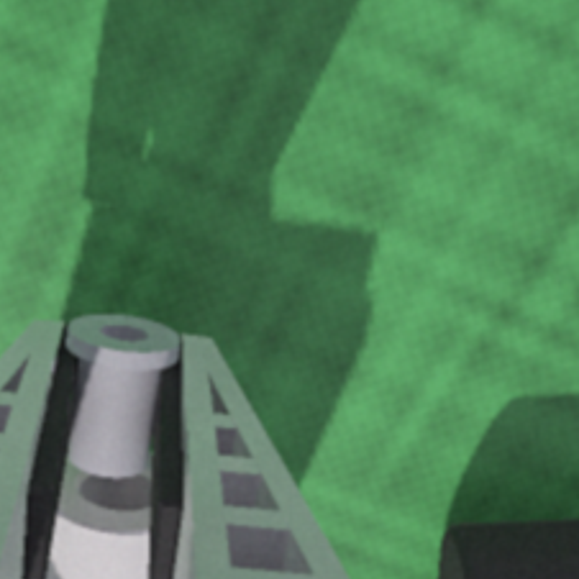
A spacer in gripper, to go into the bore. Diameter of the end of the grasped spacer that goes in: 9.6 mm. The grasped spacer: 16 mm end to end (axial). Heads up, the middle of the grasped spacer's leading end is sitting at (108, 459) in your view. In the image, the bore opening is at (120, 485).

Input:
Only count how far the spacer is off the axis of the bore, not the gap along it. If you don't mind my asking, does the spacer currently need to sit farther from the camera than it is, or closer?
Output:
farther

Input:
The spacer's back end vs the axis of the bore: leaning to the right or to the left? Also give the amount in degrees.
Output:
Right, 1.4 degrees

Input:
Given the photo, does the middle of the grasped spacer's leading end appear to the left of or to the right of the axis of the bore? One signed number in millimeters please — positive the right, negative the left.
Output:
-1.8

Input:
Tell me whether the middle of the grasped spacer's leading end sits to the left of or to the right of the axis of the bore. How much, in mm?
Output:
Left, 1.8 mm

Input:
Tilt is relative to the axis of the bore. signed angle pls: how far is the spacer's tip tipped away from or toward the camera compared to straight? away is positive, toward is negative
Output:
-5.5°

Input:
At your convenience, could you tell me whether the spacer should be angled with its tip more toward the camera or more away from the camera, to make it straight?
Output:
Away
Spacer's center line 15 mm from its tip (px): (123, 343)
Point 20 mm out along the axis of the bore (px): (135, 343)
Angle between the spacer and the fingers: 95.5 degrees
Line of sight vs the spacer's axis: 64.7 degrees
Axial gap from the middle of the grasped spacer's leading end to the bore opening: 6.0 mm
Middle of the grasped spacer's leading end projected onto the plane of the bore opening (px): (104, 500)
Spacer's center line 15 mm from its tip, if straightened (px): (119, 347)
